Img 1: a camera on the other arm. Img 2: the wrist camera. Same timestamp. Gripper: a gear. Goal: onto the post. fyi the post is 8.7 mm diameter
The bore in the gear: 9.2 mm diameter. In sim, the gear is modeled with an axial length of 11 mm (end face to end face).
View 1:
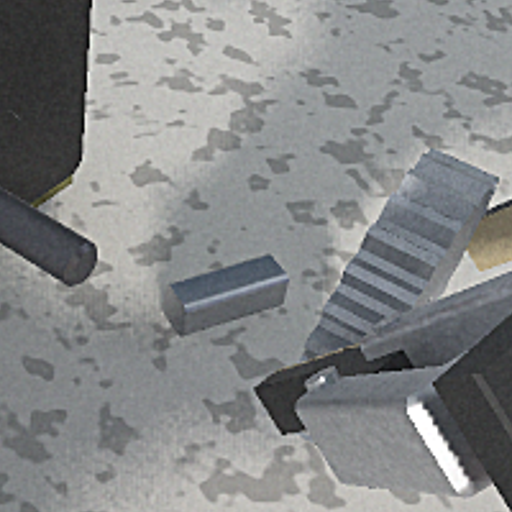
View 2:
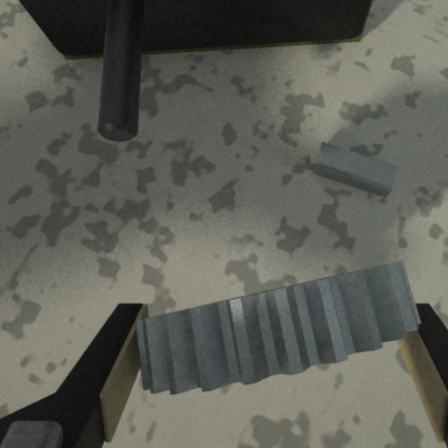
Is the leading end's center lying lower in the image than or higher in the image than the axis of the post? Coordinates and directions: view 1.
Higher
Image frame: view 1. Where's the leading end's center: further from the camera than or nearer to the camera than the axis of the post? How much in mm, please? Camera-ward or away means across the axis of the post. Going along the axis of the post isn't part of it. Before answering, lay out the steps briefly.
View 1: leading end at (356, 290), post at (85, 267)
View 2: leading end at (271, 290), post at (117, 135)
Let g be the gap along the axis, d the offset away from view 1's camera, and s the offset downward in view 1
s ≈ -19.9 mm
In view 1 it looks 42.4 mm out along the axis: 0.89 g + 0.45 d + 0.02 s = 42.4
In view 2 it looks 31.7 mm across the axis (right is positive): 0.89 d - 0.45 s = 31.7
Solving: g = 35.2 mm, d = 25.6 mm
So: Further, 25.6 mm
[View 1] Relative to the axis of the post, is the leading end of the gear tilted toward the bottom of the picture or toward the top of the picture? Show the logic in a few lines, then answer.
Leading end at (356, 290)
10 mm back along its center line: (409, 317)
If it were straight, that would be at (407, 318)
The difference has a component of 2.5 px toward the top of the picture
At about 5.96 px/mm, that's 2.5 / 5.96 = 0.4 mm
Its back end leans asin(0.4 / 10) = 2° that way, so its leading end points toward the bottom of the picture
So: Down
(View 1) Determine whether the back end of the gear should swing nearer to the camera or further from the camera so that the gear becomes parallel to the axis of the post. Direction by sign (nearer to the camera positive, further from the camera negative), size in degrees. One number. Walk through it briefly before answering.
If it were straight, the gear would be seen about 75° from end-on
It's seen about 83° from end-on
Its back end leans 83 - 75 = 8° further from the camera, so its leading end points nearer to the camera
So: 8
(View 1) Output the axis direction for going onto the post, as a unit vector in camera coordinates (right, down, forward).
[-0.73, -0.50, 0.47]
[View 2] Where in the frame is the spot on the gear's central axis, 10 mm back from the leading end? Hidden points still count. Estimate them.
(282, 341)
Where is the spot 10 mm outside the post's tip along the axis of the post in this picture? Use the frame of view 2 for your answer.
(114, 178)
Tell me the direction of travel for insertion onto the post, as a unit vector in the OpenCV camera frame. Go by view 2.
[-0.07, -0.92, 0.38]
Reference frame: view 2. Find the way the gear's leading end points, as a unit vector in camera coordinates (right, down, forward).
[-0.21, -0.93, 0.29]
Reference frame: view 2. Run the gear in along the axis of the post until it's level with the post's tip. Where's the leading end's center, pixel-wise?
(260, 134)
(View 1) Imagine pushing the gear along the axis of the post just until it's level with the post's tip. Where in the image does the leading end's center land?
(194, 201)
